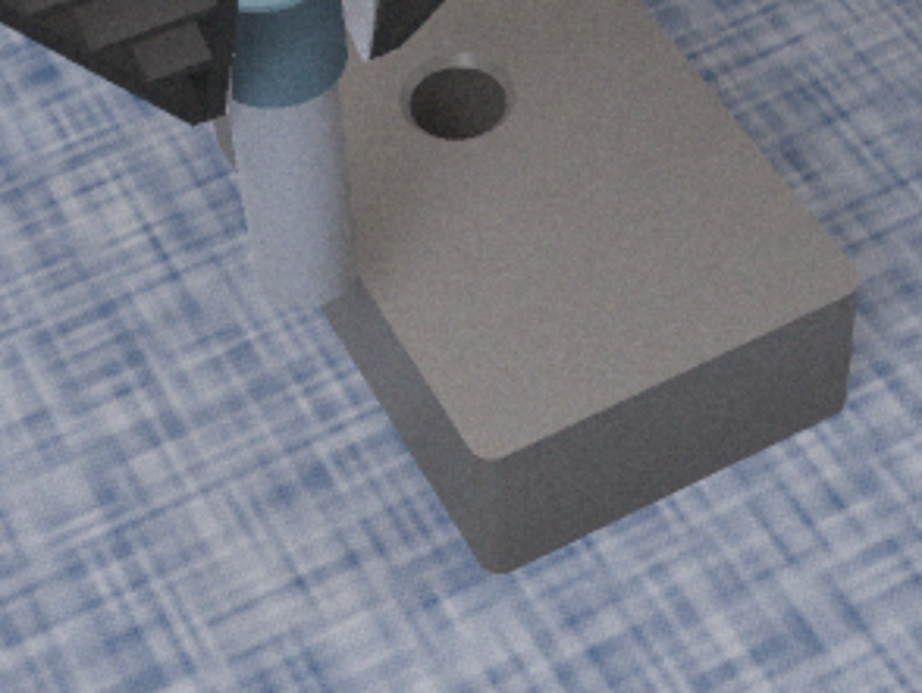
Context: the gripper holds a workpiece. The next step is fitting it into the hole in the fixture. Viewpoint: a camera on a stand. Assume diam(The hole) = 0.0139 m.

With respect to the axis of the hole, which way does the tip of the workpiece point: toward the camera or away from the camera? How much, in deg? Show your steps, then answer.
If it were straight, the workpiece would be seen about 38° from end-on
It's seen about 41° from end-on
Its top leans 41 - 38 = 3° away from the camera, so its tip points toward the camera
Final answer: toward, 3 degrees
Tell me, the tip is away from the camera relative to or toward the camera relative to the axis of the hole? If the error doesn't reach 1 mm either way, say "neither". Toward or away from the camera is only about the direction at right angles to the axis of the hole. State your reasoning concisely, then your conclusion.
Tip at [307, 267], hole at [457, 96]
Gap along the axis ≈ 13.1 mm
Pushed straight in, it lands at [317, 327]
Its miss has a component of 213.1 px toward the camera
Scale that way ≈ 5.61 px/mm
Offset = 213.1 / 5.61 = 38.0 mm
Final answer: toward
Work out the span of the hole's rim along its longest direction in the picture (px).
97 px
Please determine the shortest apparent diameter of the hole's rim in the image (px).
72 px
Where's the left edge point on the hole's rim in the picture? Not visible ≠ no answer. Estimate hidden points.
[409, 101]
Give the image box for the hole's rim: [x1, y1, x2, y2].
[409, 60, 505, 132]
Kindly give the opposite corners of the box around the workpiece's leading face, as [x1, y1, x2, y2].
[255, 227, 359, 307]
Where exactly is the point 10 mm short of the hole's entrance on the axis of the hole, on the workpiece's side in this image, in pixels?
[453, 48]
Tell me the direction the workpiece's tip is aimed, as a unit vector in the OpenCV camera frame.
[0.05, 0.67, 0.74]
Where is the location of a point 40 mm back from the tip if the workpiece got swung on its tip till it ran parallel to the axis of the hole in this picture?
[273, 56]
